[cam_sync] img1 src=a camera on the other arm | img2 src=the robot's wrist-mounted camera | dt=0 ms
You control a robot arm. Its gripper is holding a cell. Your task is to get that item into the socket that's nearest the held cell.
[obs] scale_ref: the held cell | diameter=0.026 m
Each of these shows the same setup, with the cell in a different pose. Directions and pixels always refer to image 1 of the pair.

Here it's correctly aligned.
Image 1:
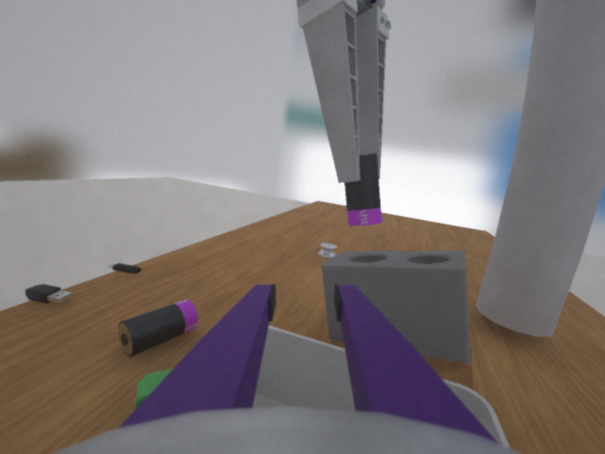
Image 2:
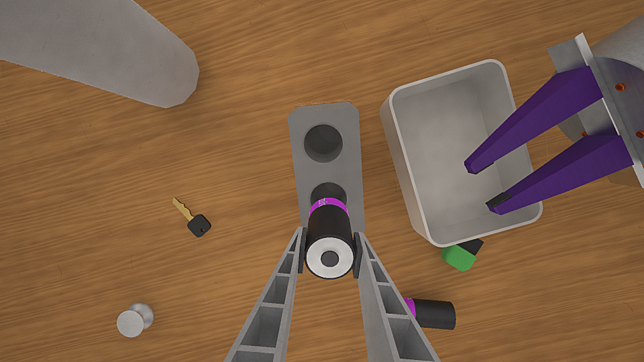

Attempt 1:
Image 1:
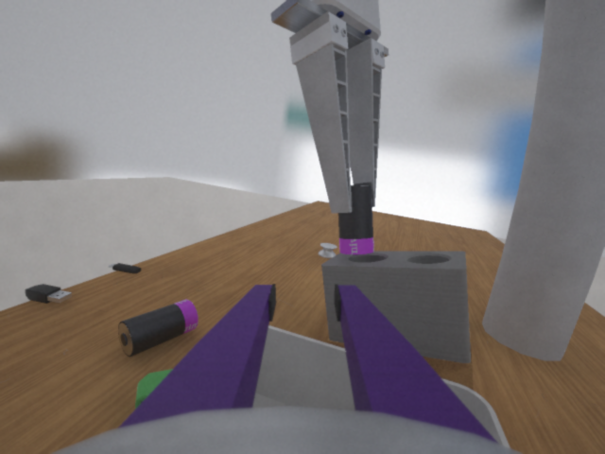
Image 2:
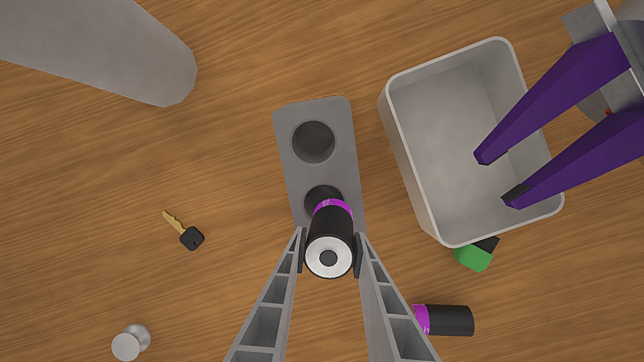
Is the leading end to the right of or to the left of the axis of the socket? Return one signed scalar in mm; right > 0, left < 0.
-8

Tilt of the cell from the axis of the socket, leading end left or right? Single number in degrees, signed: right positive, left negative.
-3

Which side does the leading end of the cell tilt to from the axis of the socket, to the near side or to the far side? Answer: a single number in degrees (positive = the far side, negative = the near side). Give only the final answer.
-3

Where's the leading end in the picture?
[356, 252]

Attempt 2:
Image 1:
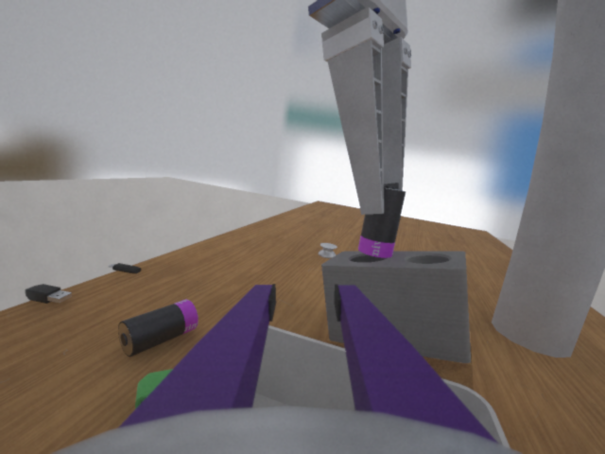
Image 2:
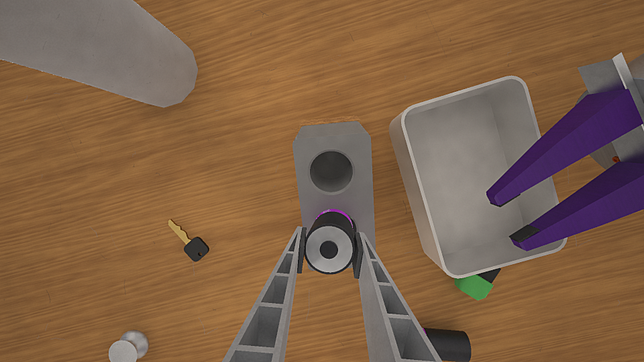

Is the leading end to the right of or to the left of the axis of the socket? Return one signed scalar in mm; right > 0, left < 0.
5

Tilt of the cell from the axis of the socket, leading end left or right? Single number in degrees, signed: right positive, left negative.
-16

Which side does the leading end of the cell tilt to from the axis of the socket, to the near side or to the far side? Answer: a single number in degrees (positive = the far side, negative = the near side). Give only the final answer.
2

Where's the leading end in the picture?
[374, 252]

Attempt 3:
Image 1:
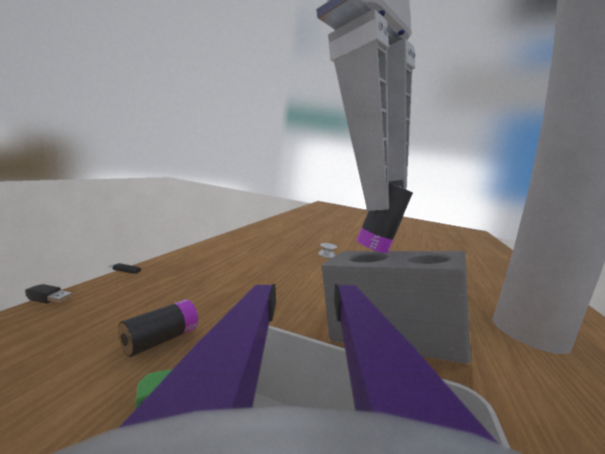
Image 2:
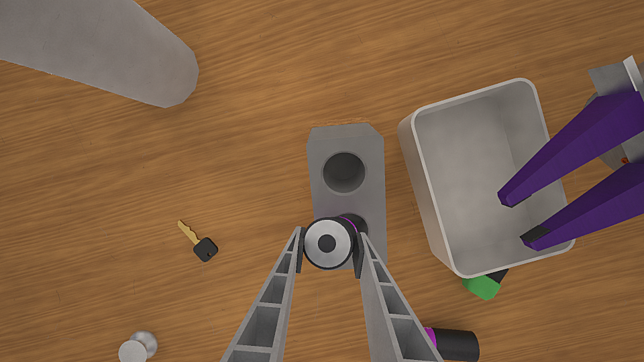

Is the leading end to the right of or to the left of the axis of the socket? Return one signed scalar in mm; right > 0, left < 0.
4

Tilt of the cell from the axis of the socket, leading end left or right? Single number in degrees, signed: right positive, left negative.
-26

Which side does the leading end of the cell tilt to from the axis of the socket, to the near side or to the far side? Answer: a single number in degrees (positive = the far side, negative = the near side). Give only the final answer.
1

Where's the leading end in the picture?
[371, 246]

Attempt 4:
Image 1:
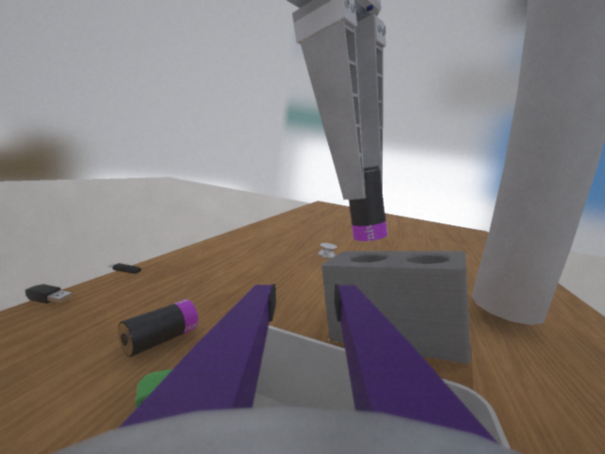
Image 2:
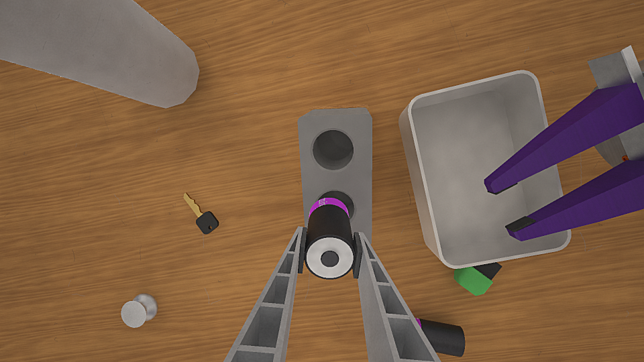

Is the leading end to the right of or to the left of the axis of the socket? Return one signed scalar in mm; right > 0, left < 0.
3

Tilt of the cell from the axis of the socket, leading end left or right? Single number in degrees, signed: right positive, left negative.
2

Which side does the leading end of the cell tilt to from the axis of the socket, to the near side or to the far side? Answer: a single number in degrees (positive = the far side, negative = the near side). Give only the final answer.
5

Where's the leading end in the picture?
[370, 236]

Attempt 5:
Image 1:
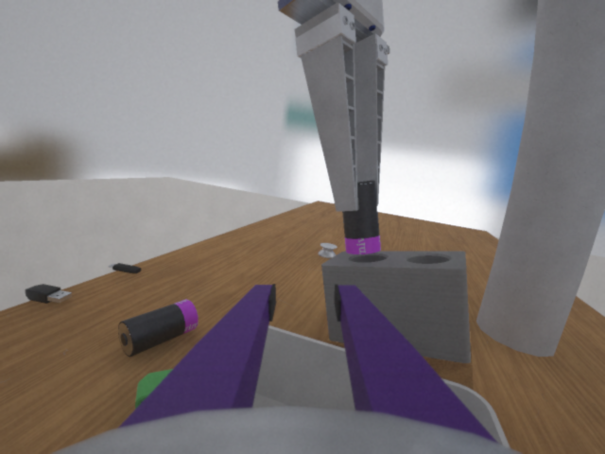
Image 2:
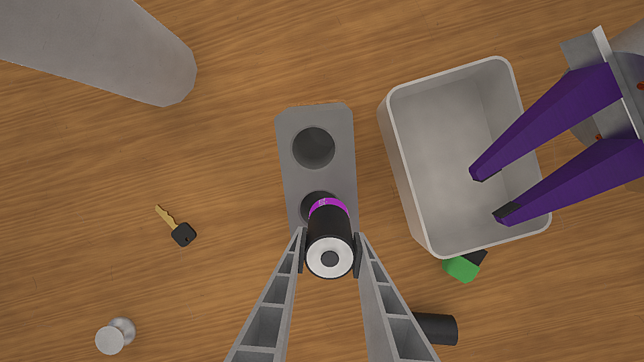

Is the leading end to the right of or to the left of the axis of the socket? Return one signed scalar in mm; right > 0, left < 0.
-3

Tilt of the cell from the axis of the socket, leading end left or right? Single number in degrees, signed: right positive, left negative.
0

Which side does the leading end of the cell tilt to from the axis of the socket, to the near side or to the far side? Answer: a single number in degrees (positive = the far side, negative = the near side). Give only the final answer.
0

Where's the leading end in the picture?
[363, 250]
